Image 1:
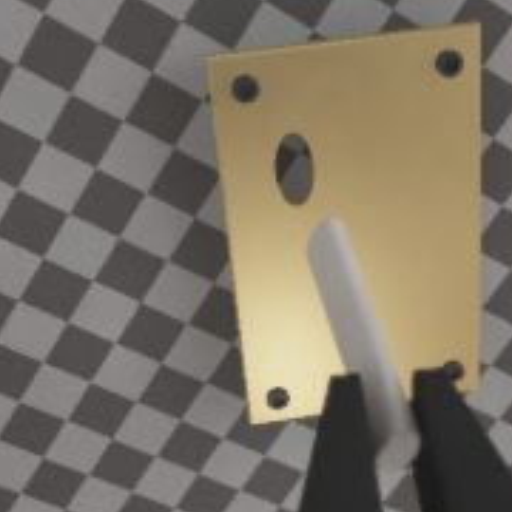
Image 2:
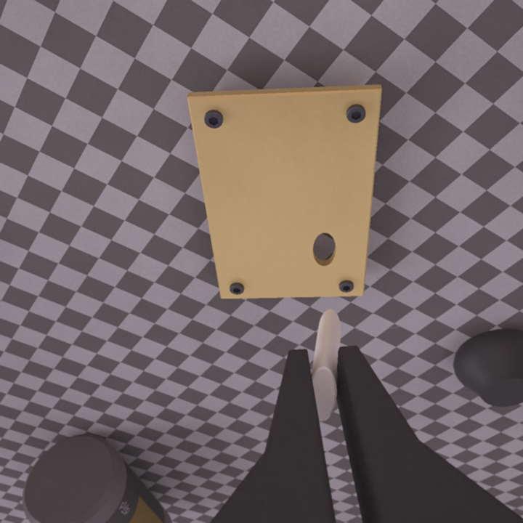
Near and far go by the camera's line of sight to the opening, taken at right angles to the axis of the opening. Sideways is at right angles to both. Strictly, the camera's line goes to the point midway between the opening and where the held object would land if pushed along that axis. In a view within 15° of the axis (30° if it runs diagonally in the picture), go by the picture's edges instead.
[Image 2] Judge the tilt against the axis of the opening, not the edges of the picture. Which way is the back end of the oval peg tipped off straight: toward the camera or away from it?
The back end is tipped toward the camera.

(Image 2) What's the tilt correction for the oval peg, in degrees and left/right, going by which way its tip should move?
3.9° left

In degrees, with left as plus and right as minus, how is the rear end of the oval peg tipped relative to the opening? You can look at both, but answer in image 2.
+3.9°

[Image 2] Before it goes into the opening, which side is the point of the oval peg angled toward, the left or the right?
It's angled toward the right.

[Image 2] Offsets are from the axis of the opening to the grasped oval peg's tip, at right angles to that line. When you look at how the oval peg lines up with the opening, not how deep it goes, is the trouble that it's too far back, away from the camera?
Yes

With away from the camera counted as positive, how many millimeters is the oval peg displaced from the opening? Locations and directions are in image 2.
0.8 mm

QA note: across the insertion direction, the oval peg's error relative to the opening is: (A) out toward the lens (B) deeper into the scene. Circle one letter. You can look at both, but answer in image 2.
B
